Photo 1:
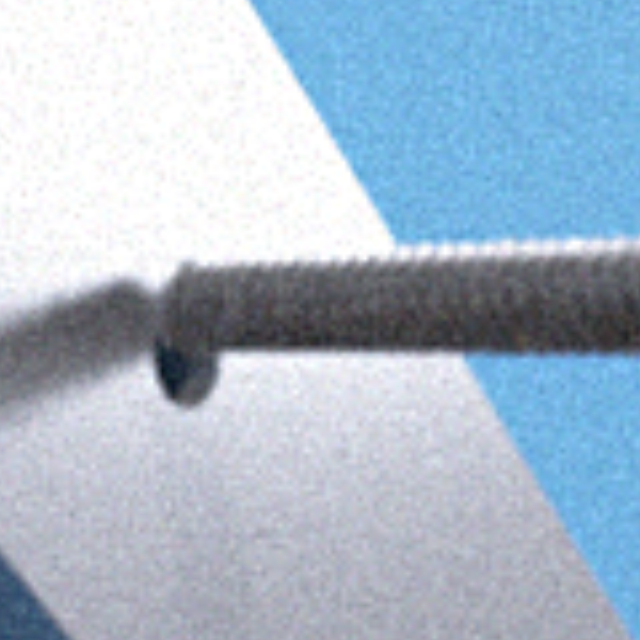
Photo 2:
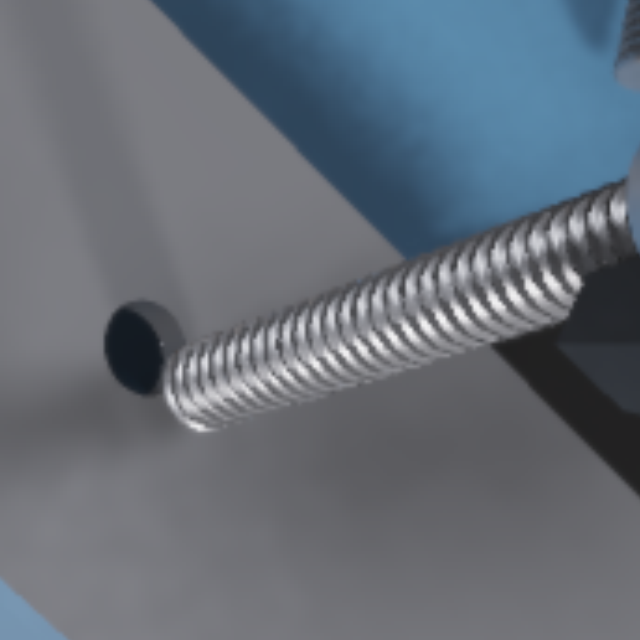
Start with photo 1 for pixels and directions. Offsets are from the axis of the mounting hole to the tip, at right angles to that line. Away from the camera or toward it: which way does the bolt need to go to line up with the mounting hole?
away

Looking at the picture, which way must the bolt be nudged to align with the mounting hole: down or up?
Down

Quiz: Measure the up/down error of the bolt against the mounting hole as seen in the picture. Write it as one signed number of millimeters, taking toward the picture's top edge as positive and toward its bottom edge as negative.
+3 mm

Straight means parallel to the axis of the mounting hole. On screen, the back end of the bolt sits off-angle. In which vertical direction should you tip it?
Up

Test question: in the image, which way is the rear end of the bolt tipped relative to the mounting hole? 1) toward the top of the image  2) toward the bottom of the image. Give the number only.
2

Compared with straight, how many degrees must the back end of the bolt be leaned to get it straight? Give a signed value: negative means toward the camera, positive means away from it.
+2°

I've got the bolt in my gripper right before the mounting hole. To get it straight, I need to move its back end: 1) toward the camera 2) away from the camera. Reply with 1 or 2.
2
